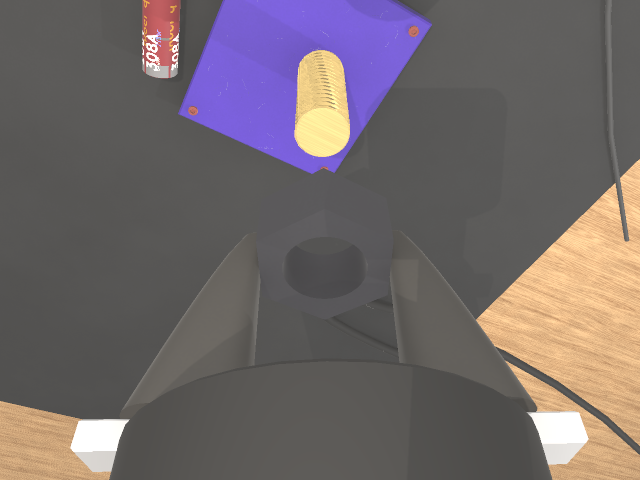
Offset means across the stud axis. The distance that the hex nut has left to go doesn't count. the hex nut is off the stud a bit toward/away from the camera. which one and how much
toward, 2 mm
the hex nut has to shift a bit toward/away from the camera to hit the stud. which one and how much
away, 2 mm
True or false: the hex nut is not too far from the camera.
True
